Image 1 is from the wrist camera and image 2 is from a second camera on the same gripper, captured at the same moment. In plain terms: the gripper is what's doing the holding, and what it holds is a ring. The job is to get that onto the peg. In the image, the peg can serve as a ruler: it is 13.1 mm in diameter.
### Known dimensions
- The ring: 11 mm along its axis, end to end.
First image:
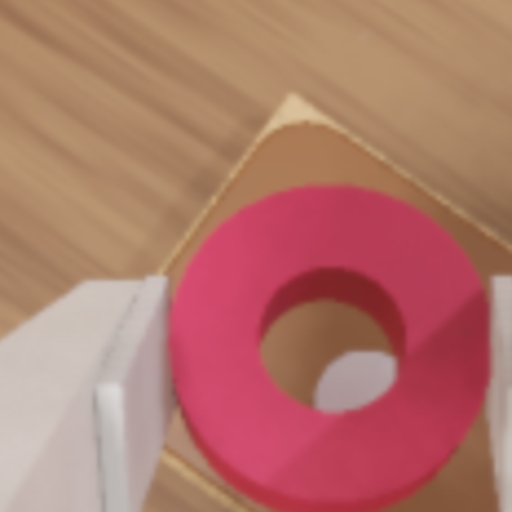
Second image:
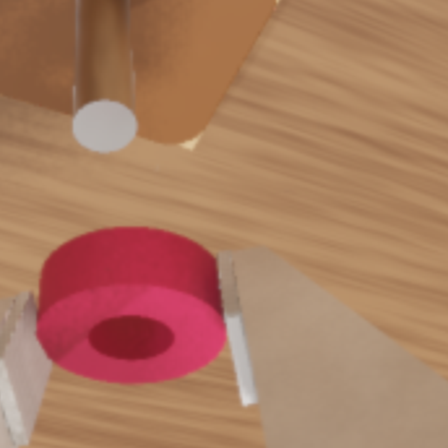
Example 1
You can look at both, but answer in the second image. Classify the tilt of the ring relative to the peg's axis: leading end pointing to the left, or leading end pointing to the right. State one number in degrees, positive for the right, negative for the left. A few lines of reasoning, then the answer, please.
Leading end at (131, 281)
10 mm back along its center line: (131, 333)
If it were straight, that would be at (133, 327)
The difference has a component of 2.7 px to the left
At about 6.27 px/mm, that's 2.7 / 6.27 = 0.4 mm
Its back end leans asin(0.4 / 10) = 2° that way, so its leading end points to the right
Answer: 2

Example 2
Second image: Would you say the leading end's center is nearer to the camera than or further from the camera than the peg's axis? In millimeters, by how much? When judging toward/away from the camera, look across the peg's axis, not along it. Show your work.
Leading end at (131, 281), peg at (104, 126)
Gap along the axis ≈ 45.0 mm
Pushed straight on, it lands at (123, 120)
Its miss has a component of 5.9 px nearer to the camera
Scale that way ≈ 3.95 px/mm
Offset = 5.9 / 3.95 = 1.5 mm
Answer: Nearer, 1.5 mm

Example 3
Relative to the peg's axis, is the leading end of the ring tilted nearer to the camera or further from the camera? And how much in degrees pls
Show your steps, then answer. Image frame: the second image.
If it were straight, the ring would be seen about 46° from end-on
It's seen about 55° from end-on
Its back end leans 55 - 46 = 9° further from the camera, so its leading end points nearer to the camera
Answer: Nearer, 9 degrees
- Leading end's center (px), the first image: (326, 368)
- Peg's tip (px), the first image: (366, 401)
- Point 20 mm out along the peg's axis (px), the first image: (366, 386)
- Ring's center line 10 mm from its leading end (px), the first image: (331, 341)
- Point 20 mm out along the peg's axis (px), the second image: (105, 190)
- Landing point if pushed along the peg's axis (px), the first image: (333, 406)

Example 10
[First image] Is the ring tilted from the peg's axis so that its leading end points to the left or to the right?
Left

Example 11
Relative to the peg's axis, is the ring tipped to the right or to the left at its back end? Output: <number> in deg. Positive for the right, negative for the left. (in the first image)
4
